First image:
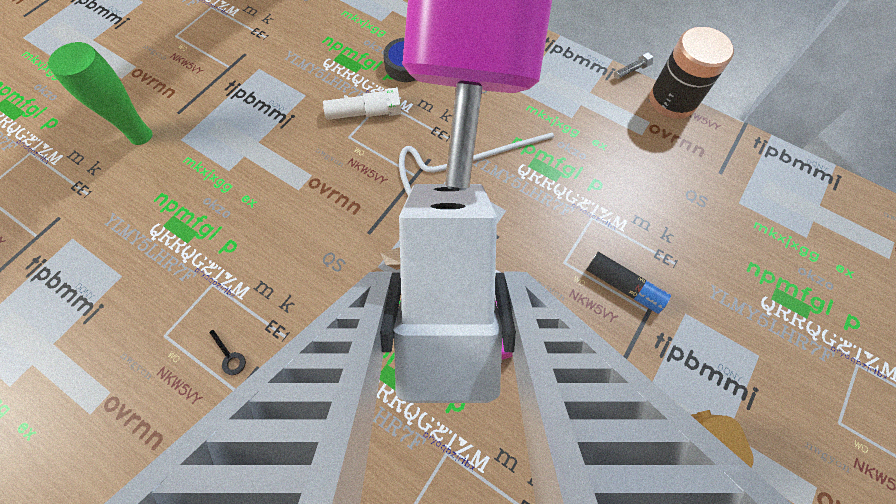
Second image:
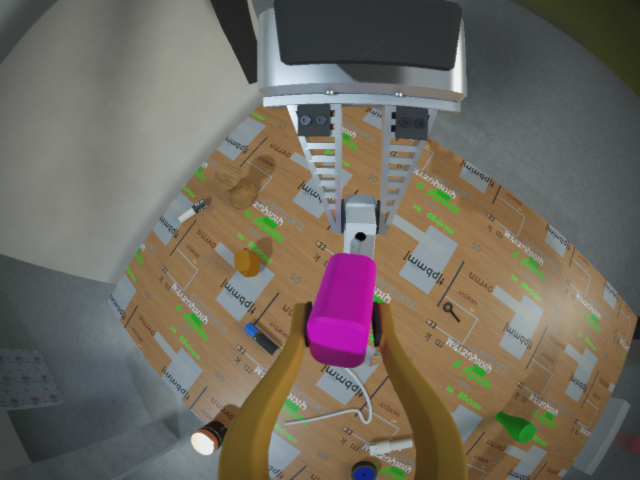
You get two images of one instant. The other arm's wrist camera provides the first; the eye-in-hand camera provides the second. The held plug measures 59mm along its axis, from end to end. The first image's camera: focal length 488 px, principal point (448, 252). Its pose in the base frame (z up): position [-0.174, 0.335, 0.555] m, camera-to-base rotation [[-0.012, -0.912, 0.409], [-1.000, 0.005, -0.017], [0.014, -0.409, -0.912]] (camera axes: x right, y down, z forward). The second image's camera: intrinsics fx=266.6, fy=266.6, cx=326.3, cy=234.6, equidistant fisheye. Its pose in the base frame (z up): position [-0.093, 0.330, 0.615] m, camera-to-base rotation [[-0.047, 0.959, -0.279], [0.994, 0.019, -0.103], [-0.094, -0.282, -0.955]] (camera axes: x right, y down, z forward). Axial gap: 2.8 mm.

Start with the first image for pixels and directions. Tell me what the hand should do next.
Tilt the held plug's tail end 7° left, pivoting on its tip. Shift the held plug 1.6 mm left and 1.8 mm closer to the camera. Then guide it straight in.
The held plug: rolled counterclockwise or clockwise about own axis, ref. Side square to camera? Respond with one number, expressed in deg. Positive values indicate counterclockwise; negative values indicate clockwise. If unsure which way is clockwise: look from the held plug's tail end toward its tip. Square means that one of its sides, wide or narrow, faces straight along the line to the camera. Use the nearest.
2
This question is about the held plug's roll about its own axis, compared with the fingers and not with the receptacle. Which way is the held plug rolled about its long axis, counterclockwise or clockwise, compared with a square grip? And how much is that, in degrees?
0°
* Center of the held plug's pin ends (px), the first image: (456, 181)
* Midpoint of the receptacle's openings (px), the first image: (448, 196)
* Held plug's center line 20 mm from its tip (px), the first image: (469, 73)
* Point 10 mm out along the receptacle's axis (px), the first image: (448, 144)
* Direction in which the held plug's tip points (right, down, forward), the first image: [-0.12, 0.95, 0.28]
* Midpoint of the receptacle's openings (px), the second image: (359, 251)
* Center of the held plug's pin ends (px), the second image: (356, 256)
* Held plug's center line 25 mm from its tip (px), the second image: (349, 288)
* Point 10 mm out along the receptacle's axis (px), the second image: (359, 262)
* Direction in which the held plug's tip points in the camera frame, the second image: [0.21, -0.54, 0.82]
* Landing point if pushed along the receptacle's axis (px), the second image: (356, 253)
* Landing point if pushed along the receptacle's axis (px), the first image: (456, 195)
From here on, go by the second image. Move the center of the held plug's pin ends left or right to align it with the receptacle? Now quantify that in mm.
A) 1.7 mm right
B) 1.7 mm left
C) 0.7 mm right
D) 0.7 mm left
A
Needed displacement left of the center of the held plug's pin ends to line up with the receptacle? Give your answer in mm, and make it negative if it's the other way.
-1.7
